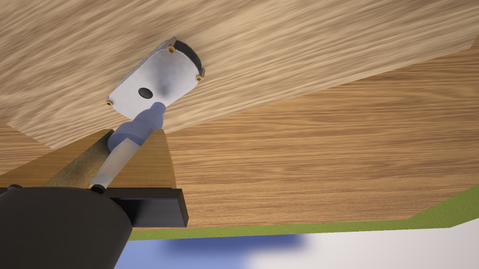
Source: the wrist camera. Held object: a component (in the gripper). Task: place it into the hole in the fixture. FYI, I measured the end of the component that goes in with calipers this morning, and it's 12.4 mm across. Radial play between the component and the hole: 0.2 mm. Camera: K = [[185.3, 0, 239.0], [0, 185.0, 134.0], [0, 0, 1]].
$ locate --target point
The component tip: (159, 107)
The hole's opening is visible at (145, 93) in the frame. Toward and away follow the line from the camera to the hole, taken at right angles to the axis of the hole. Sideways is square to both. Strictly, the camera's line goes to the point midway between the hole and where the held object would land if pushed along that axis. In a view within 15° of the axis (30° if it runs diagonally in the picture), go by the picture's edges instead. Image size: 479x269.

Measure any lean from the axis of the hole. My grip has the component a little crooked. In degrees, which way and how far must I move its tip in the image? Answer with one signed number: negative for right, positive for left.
7°
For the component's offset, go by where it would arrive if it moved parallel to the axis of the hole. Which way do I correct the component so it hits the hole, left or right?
left
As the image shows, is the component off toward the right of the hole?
Yes
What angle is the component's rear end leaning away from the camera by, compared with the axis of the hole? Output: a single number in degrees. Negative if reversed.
-6
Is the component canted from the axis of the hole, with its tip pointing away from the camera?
Yes
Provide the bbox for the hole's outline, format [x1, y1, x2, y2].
[138, 87, 152, 98]
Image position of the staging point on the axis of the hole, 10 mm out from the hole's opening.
(142, 100)
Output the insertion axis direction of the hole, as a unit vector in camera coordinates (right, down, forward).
[-0.03, -0.75, 0.66]
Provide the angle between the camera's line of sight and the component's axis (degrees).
38°
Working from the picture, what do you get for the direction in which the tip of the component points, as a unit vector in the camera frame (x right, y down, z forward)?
[0.01, -0.64, 0.77]
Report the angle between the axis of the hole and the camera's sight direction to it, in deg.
43°
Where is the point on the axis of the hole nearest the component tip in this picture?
(142, 100)
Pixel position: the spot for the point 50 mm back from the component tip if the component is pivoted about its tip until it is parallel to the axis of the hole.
(142, 150)
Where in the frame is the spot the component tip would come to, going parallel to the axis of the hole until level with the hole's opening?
(162, 100)
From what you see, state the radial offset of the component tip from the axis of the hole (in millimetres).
15 mm
